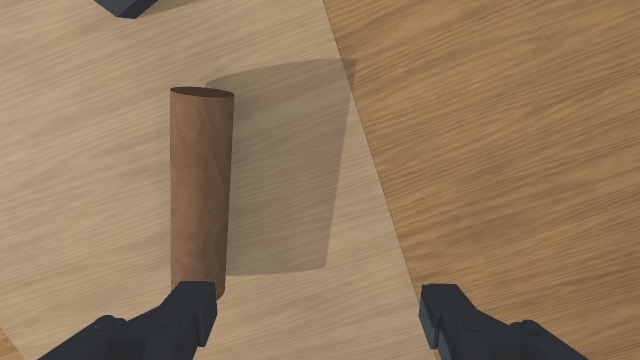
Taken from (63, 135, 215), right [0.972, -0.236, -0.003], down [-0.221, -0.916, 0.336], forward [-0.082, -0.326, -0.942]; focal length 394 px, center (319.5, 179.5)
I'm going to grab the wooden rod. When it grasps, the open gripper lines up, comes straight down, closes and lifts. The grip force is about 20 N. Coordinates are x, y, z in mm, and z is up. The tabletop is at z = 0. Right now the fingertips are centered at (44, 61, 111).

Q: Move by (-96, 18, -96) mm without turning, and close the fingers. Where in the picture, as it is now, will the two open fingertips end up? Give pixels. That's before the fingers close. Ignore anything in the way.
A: (84, 197) and (201, 199)

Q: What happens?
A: A finger hits the wooden rod on the way in.

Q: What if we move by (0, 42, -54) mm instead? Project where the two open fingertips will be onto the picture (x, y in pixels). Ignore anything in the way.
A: (217, 132) and (373, 134)
